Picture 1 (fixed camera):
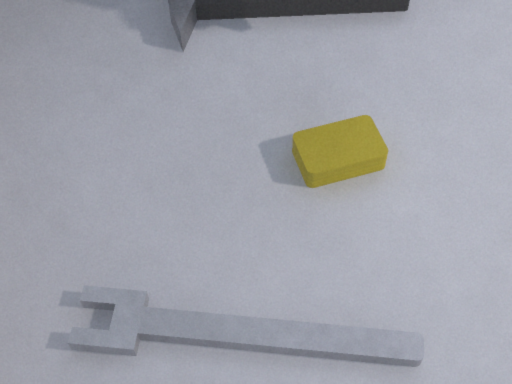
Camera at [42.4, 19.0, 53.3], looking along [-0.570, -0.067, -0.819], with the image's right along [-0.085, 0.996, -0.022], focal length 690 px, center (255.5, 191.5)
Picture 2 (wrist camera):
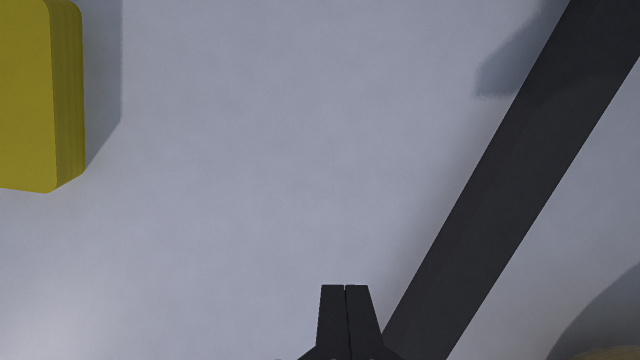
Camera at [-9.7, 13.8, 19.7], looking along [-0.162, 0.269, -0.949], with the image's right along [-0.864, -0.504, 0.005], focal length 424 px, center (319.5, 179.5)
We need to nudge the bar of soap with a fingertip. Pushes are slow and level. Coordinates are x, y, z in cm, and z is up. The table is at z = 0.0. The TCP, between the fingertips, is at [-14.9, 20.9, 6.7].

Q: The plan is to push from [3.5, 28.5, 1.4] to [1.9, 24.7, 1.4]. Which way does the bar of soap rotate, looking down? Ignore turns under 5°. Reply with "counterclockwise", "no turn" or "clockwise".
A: counterclockwise
